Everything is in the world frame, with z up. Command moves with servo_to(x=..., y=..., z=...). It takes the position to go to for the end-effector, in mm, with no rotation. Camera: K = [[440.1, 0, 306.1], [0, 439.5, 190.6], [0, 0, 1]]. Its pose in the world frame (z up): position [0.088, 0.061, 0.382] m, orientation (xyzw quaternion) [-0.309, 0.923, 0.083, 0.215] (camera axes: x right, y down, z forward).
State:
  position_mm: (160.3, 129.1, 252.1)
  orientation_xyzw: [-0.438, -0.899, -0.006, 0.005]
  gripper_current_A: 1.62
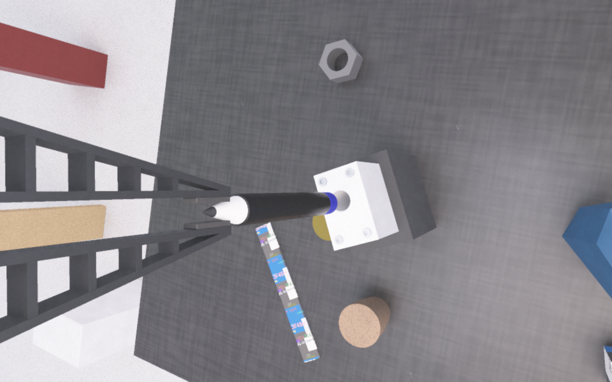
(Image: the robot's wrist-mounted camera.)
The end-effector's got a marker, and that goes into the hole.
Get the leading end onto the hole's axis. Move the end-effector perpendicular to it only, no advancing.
servo_to(x=163.1, y=131.1, z=252.1)
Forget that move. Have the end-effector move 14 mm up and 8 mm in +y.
servo_to(x=160.3, y=137.1, z=266.1)
